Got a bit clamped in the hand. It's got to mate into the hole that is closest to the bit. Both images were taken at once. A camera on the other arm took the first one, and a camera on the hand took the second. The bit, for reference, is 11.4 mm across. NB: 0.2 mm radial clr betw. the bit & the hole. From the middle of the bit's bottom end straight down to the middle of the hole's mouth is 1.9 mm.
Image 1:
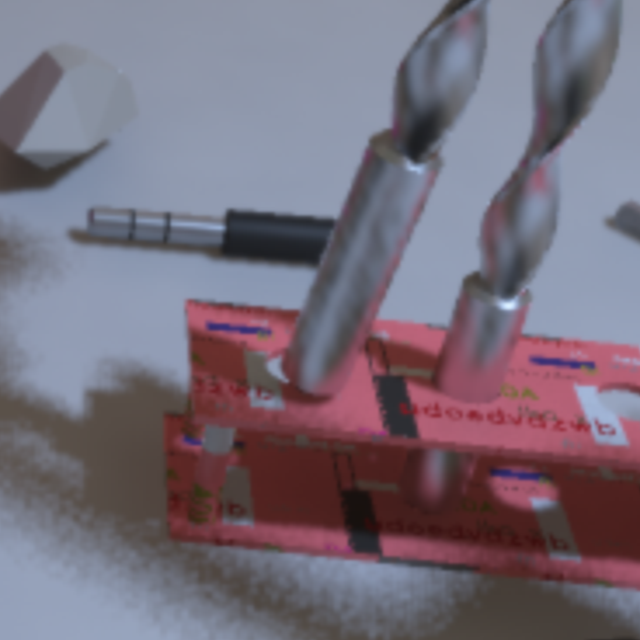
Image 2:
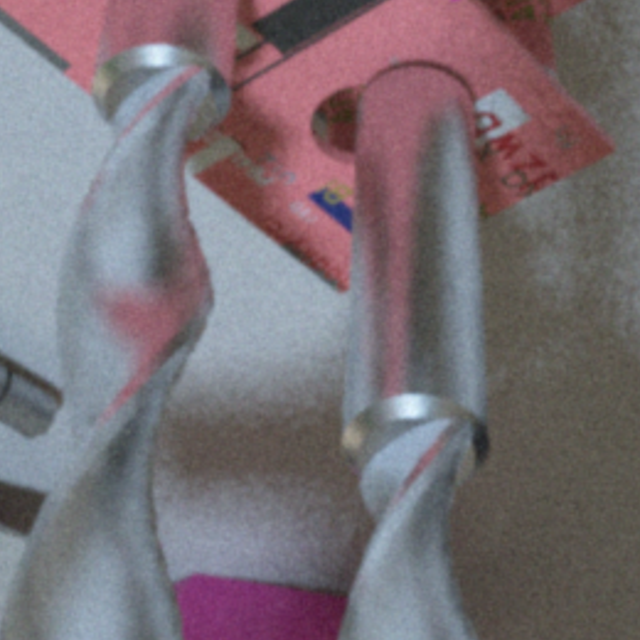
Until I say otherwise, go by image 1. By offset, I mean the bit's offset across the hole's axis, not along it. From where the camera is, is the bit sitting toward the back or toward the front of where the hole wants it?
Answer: front
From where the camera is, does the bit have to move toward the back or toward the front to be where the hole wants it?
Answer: back
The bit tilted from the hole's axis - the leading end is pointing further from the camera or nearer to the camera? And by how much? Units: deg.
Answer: further, 1 degree
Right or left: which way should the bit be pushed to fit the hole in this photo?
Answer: It should be pushed to the left.
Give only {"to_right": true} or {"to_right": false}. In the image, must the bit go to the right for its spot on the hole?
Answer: {"to_right": false}
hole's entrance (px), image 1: (300, 366)
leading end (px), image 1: (310, 379)
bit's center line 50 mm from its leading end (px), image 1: (424, 108)
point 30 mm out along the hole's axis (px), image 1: (340, 207)
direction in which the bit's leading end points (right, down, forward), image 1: [-0.18, 0.72, 0.67]
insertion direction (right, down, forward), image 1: [-0.07, 0.77, 0.63]
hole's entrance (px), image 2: (368, 126)
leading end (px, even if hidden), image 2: (415, 106)
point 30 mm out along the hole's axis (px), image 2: (370, 369)
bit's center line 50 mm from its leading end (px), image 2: (416, 520)
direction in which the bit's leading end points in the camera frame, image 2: [-0.02, -0.57, 0.82]
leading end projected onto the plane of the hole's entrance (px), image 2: (415, 93)
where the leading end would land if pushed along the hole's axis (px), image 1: (308, 388)
